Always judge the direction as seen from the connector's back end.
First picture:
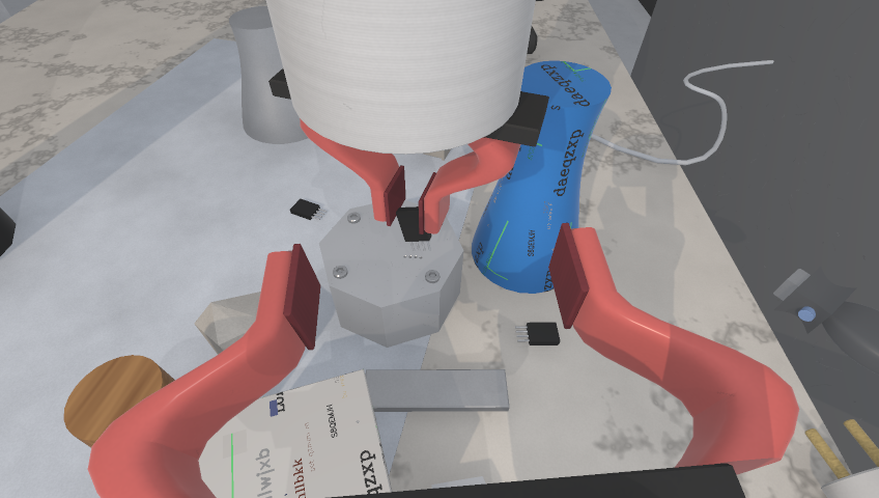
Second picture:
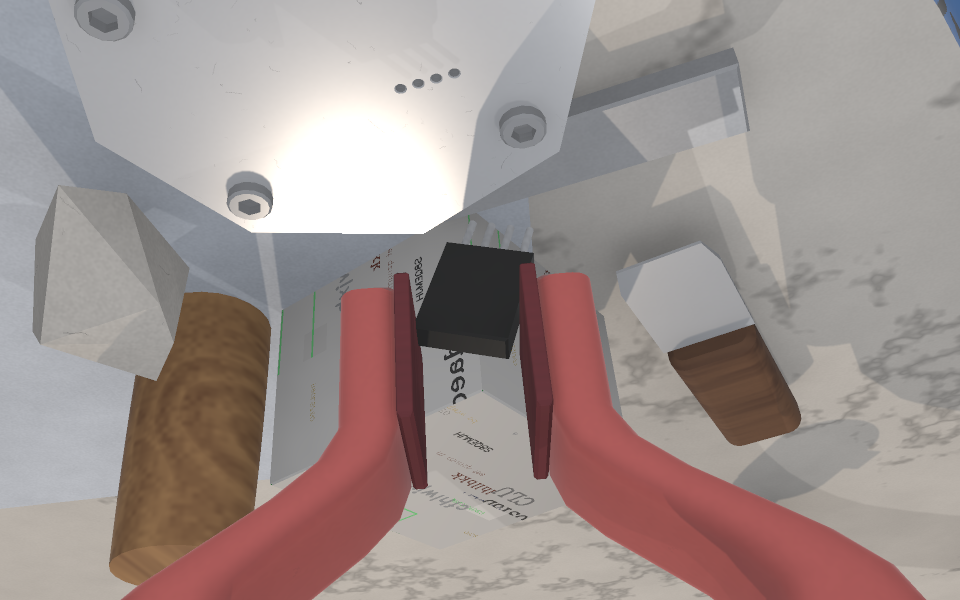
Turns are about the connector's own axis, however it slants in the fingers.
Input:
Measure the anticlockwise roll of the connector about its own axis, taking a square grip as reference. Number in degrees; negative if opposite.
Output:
0
